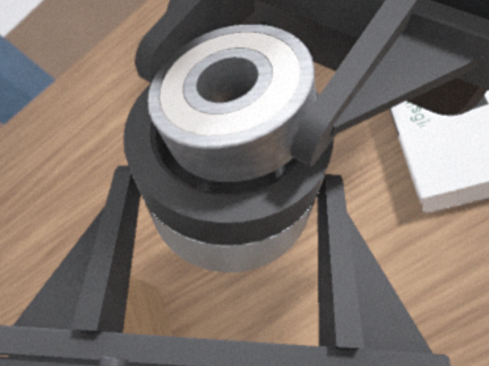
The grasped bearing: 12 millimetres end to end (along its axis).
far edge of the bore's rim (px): [227, 74]
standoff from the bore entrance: 3.9 mm
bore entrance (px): [228, 127]
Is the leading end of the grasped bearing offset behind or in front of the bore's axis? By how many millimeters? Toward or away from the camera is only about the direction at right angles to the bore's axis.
in front, 0.6 mm
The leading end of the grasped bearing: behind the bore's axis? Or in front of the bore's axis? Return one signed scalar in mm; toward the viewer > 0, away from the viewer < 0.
+0.6
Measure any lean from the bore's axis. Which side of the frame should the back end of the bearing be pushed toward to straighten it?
Right
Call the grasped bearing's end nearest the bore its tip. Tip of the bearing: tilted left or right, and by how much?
Right by 12.5°
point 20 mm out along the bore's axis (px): [225, 60]
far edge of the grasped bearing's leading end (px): [238, 67]
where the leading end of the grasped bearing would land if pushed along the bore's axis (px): [239, 129]
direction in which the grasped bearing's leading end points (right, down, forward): [0.24, 0.51, 0.82]
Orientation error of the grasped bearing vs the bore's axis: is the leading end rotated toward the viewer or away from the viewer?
toward
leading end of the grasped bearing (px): [239, 118]
